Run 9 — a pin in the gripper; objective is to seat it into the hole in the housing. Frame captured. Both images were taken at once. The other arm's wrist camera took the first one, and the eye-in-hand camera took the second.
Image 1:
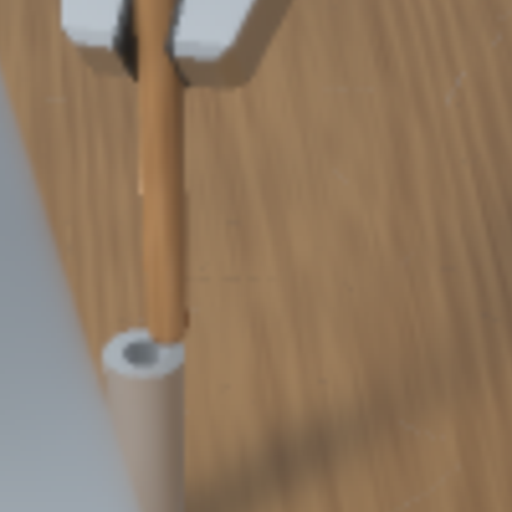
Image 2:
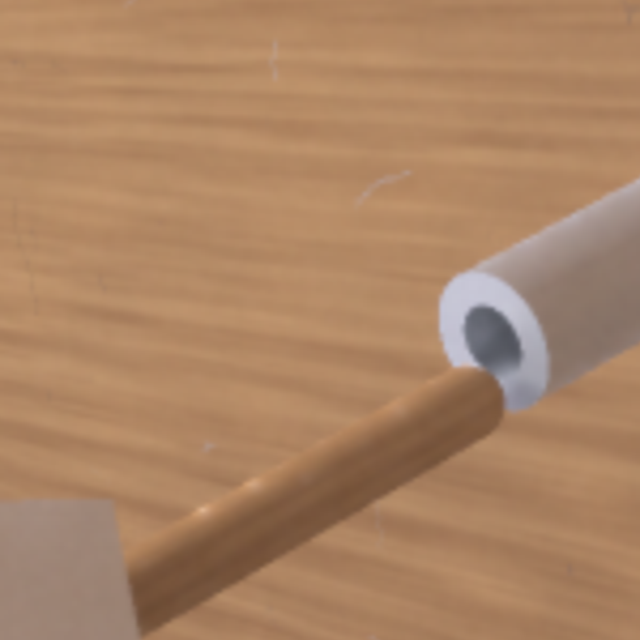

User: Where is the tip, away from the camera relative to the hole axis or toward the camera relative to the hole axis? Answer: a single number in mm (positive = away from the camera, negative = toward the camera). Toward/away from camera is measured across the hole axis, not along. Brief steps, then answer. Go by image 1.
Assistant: Image 1: tip at (167, 342), hole at (144, 353)
Image 2: tip at (491, 389), hole at (492, 342)
Let g be the gap along the axis, d the offset away from image 1's camera, and s the offset to the right in image 1
s ≈ 2.7 mm
In image 1 it looks 1.2 mm out along the axis: 0.81 g + 0.59 d = 1.2
In image 2 it looks 1.5 mm out along the axis: 0.78 g - 0.55 d + 0.3 s = 1.5
Solving: g = 1.2 mm, d = 0.4 mm
Answer: 0.4

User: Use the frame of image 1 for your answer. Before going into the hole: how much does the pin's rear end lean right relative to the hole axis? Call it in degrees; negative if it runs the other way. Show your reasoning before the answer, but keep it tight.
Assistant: Tip at (167, 342)
30 mm back along its center line: (161, 113)
If it were straight, that would be at (168, 119)
The difference has a component of 7.0 px left
At about 9.15 px/mm, that's 7.0 / 9.15 = 0.8 mm
Its rear end leans asin(0.8 / 30) = 2° that way, so its tip points right
Answer: -2

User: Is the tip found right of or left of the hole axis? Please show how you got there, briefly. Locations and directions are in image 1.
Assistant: Tip at (167, 342), hole at (144, 353)
Gap along the axis ≈ 1.2 mm
Pushed straight in, it lands at (167, 350)
Its miss has a component of 23.5 px right
Scale that way ≈ 8.61 px/mm
Offset = 23.5 / 8.61 = 2.7 mm
Answer: Right

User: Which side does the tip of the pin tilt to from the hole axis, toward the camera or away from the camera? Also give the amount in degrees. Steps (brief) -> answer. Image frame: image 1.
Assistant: If it were straight, the pin would be seen about 54° from end-on
It's seen about 57° from end-on
Its rear end leans 57 - 54 = 3° away from the camera, so its tip points toward the camera
Answer: 3° toward
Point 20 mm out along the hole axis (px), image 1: (143, 208)
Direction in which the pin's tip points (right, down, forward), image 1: [0.08, 0.79, 0.61]
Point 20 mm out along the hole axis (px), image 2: (260, 471)
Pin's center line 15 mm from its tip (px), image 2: (327, 483)
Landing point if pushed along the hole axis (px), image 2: (504, 382)

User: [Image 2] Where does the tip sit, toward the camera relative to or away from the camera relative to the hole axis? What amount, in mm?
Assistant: 0.9 mm away

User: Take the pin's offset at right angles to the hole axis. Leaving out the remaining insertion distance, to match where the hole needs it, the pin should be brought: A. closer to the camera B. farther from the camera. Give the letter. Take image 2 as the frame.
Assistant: A

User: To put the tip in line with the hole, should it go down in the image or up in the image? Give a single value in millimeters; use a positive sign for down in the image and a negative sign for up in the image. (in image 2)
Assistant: -2.6

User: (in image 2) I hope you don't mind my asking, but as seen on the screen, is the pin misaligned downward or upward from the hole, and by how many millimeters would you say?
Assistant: Downward, 2.6 mm
